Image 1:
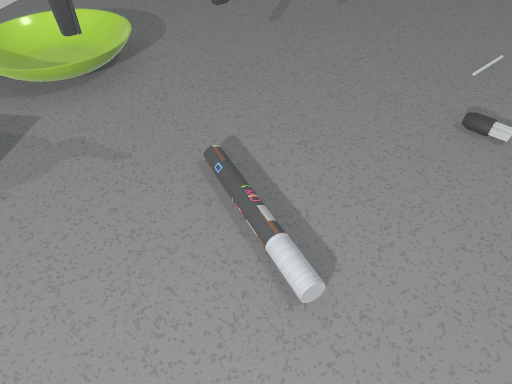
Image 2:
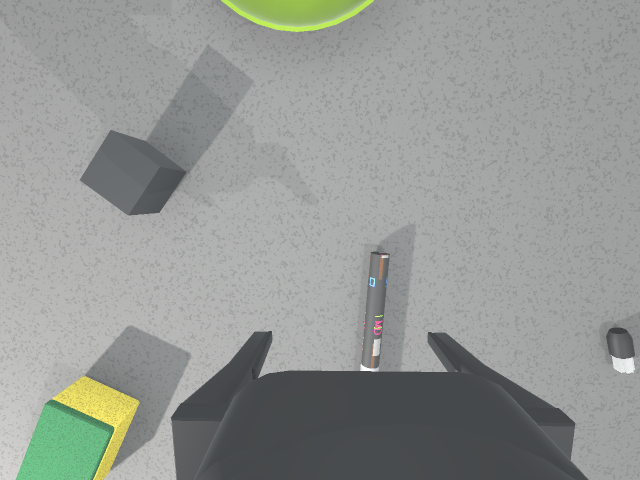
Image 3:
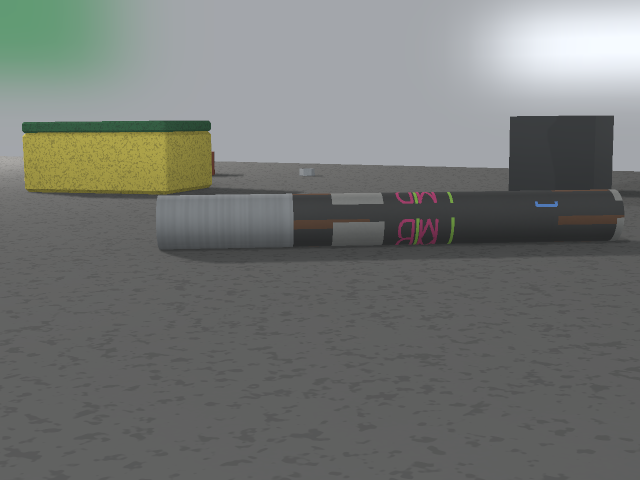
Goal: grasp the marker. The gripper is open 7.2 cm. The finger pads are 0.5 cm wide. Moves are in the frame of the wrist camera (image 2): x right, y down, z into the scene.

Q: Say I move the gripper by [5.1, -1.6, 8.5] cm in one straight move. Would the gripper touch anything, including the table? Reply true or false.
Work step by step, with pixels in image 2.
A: Path of the gripper's tip: [349, 336] to [405, 278]
Height above the table: 12.2 cm to 3.4 cm
Nothing is in the way.
Answer: false

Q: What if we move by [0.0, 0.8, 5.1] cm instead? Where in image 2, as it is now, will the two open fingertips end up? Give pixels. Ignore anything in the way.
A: [285, 322] and [397, 322]

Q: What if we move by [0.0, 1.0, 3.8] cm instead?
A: [282, 330] and [403, 331]

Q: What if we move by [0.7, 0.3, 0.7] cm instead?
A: [288, 337] and [435, 338]

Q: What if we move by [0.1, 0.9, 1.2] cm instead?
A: [277, 345] and [419, 346]
